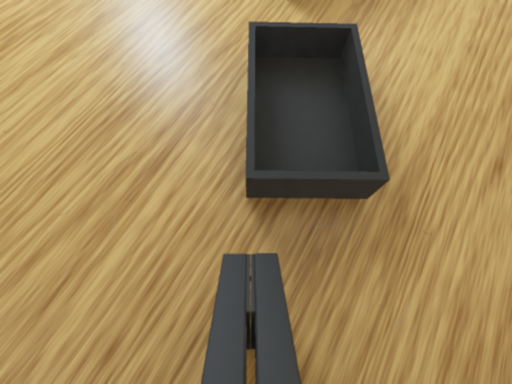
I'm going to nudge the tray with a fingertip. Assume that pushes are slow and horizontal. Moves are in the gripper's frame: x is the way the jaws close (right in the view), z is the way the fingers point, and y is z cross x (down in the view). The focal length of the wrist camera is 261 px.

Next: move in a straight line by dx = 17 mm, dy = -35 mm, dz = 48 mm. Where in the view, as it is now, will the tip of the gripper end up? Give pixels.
[282, 150]

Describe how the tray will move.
It slides along with almost no turn.

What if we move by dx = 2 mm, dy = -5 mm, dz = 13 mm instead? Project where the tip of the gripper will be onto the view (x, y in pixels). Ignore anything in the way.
[255, 242]

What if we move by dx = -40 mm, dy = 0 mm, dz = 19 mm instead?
[166, 242]
